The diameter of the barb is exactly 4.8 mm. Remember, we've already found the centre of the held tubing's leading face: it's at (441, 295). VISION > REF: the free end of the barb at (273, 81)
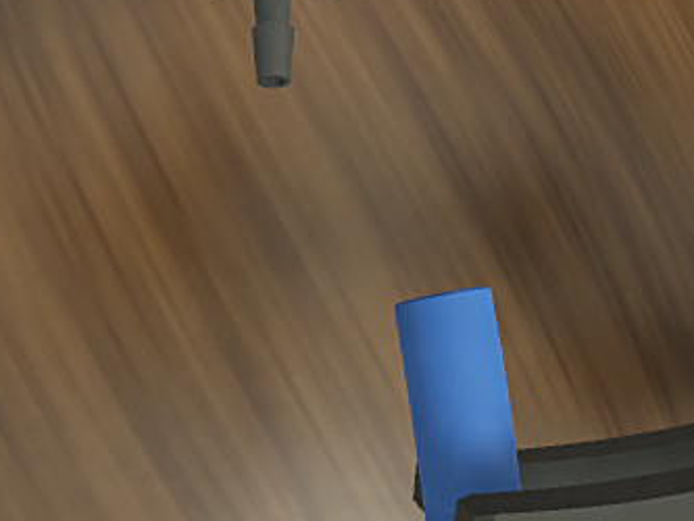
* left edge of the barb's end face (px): (256, 83)
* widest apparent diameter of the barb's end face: 34 px
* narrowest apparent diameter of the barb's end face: 13 px
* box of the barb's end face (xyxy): [256, 75, 291, 88]
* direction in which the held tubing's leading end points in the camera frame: [-0.14, -0.96, 0.23]
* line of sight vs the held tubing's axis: 87°
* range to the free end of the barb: 6.9 cm
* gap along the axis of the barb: 23.9 mm
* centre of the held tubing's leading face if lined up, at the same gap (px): (278, 303)
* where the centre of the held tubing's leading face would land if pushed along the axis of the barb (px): (423, 59)

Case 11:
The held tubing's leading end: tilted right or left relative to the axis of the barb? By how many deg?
left, 8°

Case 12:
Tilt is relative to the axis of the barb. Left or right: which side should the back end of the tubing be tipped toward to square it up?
Left

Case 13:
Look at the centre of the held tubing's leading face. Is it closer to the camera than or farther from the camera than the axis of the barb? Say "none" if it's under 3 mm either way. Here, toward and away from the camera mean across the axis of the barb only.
closer

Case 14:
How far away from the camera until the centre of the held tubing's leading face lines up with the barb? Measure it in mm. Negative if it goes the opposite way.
4.0
